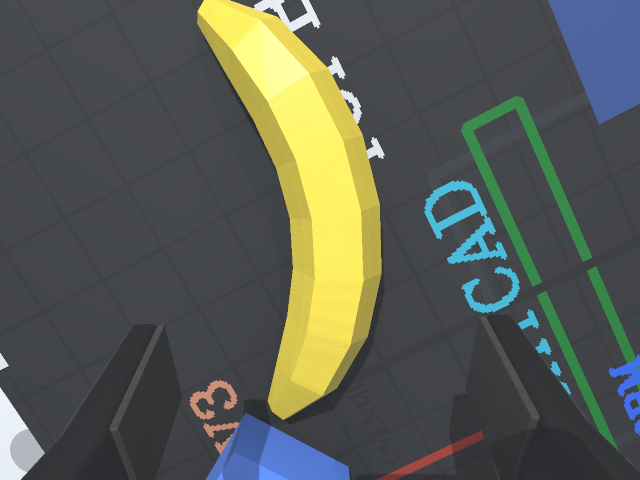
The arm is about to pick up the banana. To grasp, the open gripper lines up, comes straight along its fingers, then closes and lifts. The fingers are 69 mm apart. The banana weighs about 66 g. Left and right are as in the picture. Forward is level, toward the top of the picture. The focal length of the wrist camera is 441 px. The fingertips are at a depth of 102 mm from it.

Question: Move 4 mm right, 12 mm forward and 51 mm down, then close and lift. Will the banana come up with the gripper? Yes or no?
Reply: Yes
